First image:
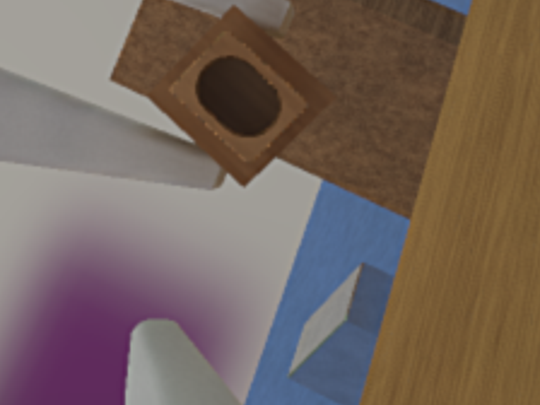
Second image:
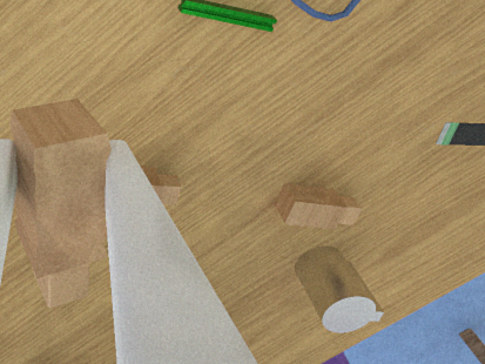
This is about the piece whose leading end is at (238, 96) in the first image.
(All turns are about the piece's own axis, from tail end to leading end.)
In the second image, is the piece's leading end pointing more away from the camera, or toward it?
away
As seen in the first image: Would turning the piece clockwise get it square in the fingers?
no
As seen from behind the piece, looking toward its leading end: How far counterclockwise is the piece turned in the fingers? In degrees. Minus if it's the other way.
22
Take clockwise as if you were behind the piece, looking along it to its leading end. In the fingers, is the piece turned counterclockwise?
yes
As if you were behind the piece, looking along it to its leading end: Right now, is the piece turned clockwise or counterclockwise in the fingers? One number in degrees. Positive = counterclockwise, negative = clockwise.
22
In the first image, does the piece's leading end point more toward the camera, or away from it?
toward
